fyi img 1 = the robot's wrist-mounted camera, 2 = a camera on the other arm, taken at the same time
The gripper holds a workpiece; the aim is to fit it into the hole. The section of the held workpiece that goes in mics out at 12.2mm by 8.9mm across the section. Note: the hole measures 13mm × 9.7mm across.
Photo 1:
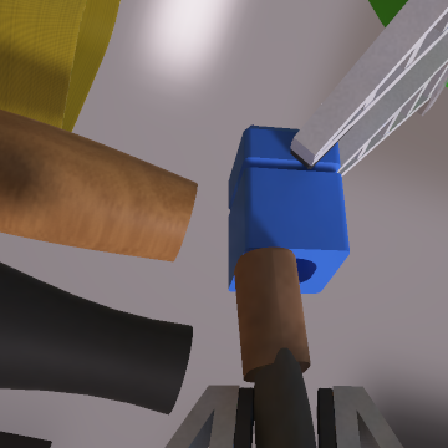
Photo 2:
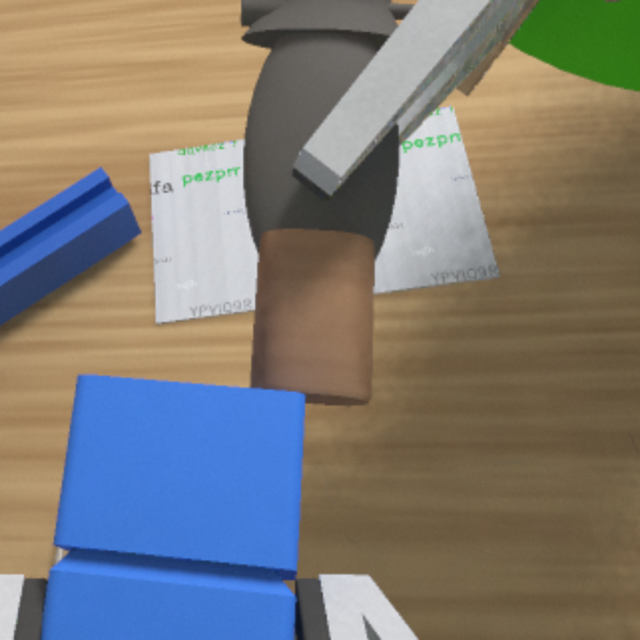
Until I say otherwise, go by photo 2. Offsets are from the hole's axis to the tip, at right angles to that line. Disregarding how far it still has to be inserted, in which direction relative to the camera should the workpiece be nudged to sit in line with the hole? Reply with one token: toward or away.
toward
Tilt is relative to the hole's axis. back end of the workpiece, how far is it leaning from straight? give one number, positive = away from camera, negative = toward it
-4.7°
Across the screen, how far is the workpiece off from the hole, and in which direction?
11.0 mm to the right
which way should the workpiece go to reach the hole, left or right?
left
